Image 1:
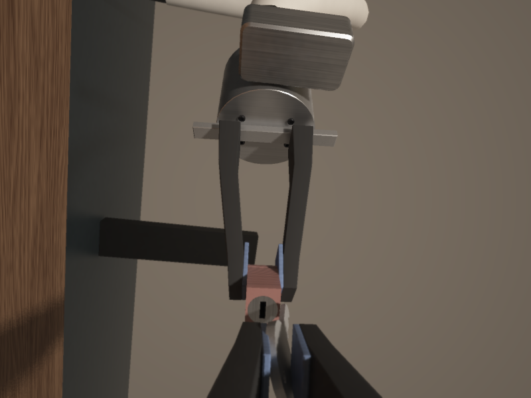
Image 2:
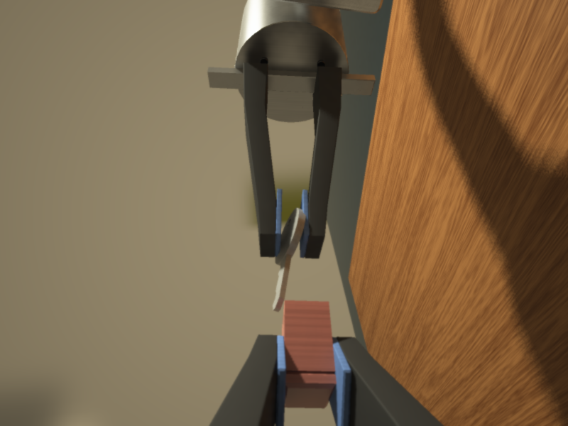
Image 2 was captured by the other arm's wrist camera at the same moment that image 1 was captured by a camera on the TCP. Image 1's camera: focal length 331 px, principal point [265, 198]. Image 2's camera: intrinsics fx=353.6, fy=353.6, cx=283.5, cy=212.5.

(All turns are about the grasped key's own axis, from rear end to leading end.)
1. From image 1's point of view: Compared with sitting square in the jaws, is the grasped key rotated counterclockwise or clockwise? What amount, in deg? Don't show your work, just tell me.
counterclockwise, 19 degrees
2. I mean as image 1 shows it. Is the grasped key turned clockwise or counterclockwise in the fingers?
counterclockwise
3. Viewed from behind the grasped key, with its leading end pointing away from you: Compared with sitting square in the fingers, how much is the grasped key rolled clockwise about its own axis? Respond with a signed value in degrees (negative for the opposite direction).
-19
